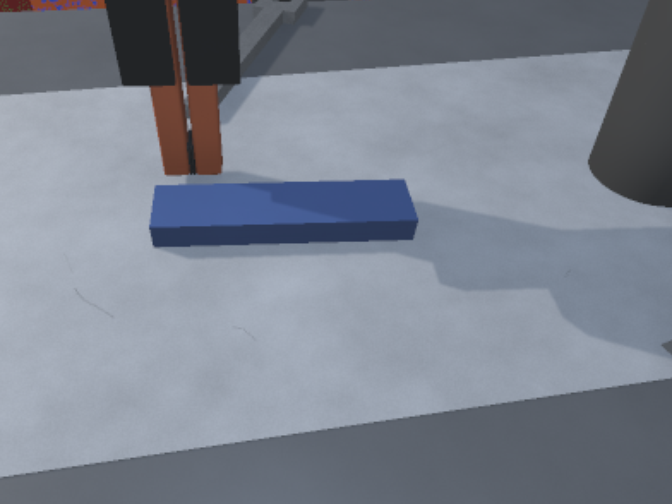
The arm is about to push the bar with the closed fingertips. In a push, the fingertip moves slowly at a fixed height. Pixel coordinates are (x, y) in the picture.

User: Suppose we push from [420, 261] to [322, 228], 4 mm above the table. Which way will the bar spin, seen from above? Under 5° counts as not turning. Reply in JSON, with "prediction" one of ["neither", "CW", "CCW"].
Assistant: {"prediction": "CCW"}
